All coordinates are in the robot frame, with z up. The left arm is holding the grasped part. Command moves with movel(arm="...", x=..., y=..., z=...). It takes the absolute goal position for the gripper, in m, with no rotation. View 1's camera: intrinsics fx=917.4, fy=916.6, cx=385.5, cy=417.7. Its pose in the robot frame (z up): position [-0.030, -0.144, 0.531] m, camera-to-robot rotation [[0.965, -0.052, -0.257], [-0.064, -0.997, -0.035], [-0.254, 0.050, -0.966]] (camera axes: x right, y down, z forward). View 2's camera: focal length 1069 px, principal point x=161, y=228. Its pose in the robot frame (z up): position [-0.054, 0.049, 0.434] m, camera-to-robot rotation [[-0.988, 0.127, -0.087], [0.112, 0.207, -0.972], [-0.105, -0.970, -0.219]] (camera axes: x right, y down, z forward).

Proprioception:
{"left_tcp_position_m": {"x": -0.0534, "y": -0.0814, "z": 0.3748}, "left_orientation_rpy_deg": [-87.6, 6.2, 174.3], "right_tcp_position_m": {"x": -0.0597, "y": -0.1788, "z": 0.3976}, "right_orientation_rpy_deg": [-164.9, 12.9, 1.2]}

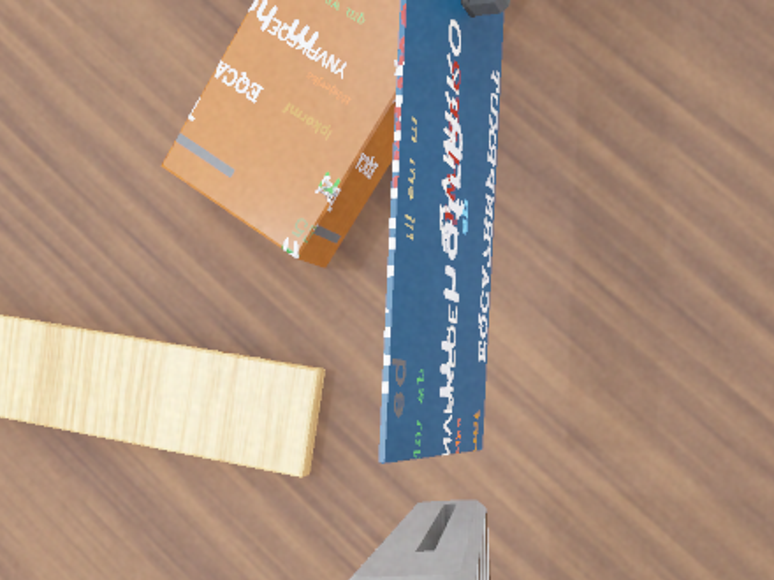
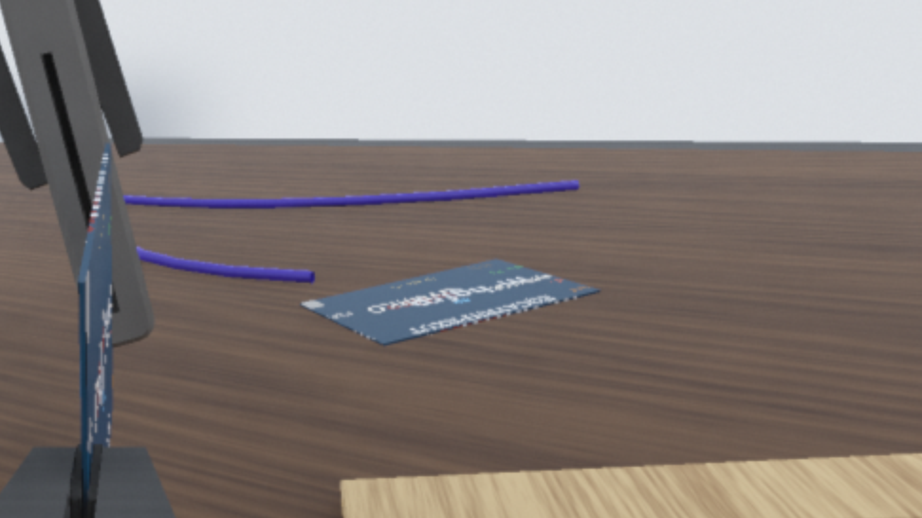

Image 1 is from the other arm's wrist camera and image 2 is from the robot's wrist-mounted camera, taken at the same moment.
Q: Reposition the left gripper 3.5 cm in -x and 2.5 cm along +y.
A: movel(arm="left", x=-0.0884, y=-0.0564, z=0.3748)
